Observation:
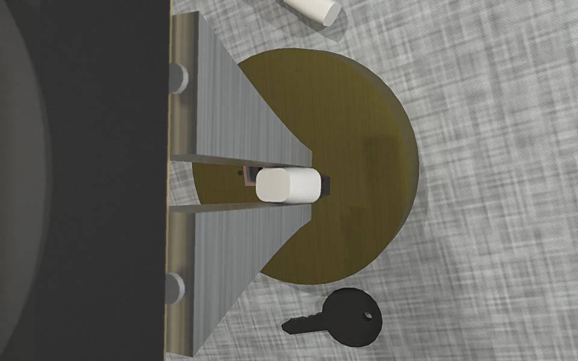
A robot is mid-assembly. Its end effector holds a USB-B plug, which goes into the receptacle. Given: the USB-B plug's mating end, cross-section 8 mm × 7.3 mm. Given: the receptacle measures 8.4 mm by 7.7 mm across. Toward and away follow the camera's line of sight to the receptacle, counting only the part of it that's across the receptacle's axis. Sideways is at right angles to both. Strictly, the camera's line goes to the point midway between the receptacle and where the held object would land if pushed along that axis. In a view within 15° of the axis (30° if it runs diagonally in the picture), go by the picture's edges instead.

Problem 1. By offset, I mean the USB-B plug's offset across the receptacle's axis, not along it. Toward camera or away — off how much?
35.9 mm toward the camera.
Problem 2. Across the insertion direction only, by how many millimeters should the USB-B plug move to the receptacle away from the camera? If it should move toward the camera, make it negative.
+35.9 mm
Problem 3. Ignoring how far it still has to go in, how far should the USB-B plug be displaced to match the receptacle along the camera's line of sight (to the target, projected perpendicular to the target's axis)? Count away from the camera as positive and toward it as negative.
+35.9 mm
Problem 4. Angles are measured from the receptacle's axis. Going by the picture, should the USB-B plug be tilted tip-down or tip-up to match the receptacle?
tip-up
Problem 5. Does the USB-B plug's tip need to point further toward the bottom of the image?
No
